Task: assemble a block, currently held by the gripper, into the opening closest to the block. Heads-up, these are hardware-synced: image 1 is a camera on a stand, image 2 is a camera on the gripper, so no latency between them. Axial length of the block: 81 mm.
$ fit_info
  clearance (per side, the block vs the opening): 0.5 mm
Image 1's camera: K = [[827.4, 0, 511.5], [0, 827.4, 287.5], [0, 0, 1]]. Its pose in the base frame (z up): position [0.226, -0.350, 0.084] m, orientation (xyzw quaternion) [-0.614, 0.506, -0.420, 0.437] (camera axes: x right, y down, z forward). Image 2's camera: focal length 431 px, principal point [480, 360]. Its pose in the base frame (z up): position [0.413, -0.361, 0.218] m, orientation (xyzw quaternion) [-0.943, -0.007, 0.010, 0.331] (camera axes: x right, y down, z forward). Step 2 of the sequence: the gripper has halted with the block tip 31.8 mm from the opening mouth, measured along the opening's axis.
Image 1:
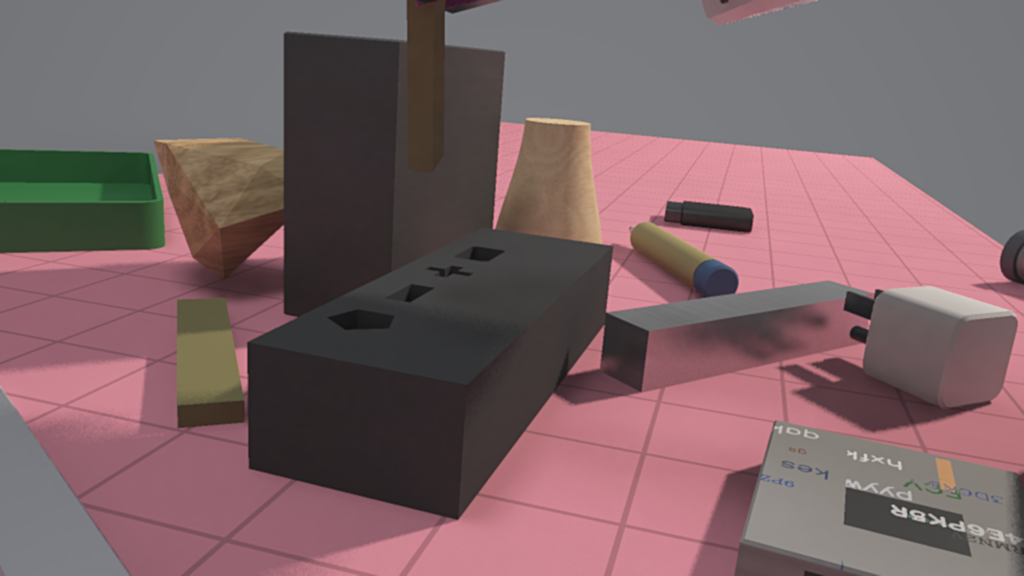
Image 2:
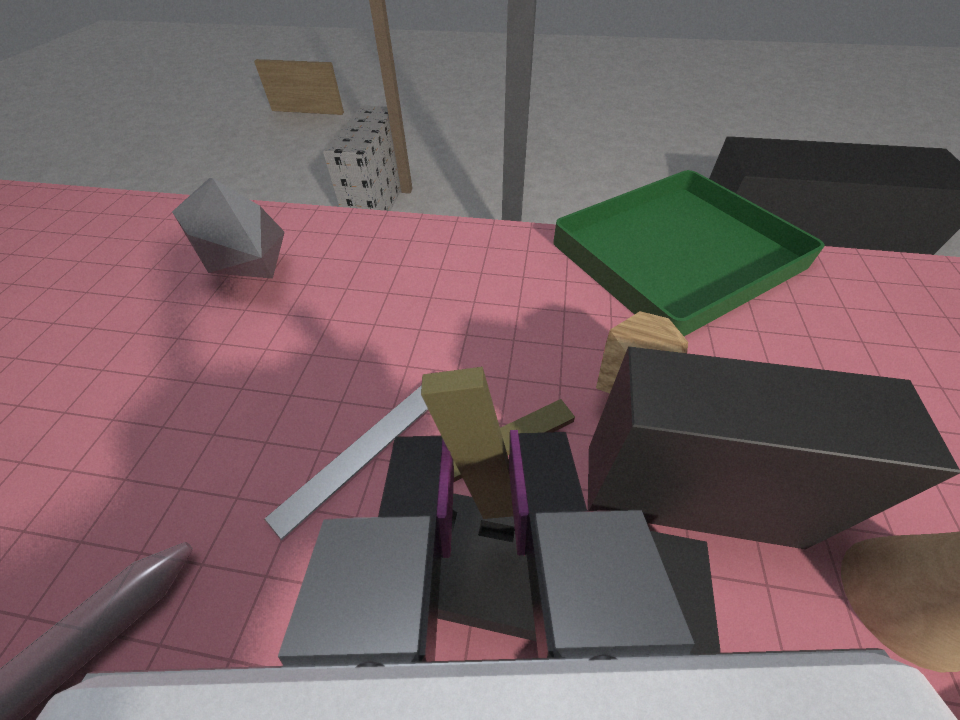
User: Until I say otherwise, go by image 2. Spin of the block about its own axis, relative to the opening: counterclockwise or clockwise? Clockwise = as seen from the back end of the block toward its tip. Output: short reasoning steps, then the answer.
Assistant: Across its tip, its midline runs from [483, 511] to [521, 508]
Matched to the opening, that would run from [483, 507] to [521, 512]
So it's rolled about 13° counterclockwise
So: counterclockwise

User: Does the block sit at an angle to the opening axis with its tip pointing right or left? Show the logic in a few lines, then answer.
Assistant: Tip at [502, 509]
50 mm back along its center line: [477, 445]
If it were straight, that would be at [506, 446]
The difference has a component of 29.4 px left
At about 3.59 px/mm, that's 29.4 / 3.59 = 8.2 mm
Its back end leans asin(8.2 / 50) = 9° that way, so its tip points right
So: right

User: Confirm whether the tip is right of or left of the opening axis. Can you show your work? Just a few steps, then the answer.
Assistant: Tip at [502, 509], opening at [496, 531]
Gap along the axis ≈ 31.8 mm
Pushed straight in, it lands at [500, 536]
Its miss has a component of 3.6 px right
Scale that way ≈ 2.34 px/mm
Offset = 3.6 / 2.34 = 1.5 mm
So: right

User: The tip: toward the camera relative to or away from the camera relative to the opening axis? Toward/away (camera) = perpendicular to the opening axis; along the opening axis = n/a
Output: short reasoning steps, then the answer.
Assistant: Image 2: tip at [502, 509], opening at [496, 531]
Image 1: tip at [426, 162], opening at [410, 292]
Let g be the gap along the axis, d the offset away from image 2's camera, and s the offset to the right in image 2
s ≈ 1.6 mm
In image 2 it looks 7.4 mm out along the axis: 0.29 g + 0.96 d - 0.01 s = 7.4
In image 1 it looks 30.8 mm out along the axis: 0.96 g + 0.09 d + 0.26 s = 30.8
Solving: g = 31.8 mm, d = -1.9 mm
So: toward
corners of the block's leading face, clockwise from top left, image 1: [420, 154], [443, 155], [432, 172], [408, 170]
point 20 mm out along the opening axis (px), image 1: [414, 212]
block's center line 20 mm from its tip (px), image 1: [426, 76]
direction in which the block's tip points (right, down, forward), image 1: [-0.04, 0.91, 0.42]
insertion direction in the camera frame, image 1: [-0.07, 0.96, 0.27]
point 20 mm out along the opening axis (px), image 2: [497, 514]
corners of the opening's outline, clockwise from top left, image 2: [481, 519], [515, 526], [513, 542], [477, 535]
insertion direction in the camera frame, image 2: [0.01, 0.63, 0.78]
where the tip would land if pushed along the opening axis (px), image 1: [420, 292]

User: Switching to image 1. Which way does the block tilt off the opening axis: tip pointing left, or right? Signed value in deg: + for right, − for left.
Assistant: 3

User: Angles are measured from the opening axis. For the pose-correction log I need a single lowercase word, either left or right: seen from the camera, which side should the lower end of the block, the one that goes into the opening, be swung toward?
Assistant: left

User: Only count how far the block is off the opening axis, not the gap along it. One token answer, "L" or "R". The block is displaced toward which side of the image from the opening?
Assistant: R
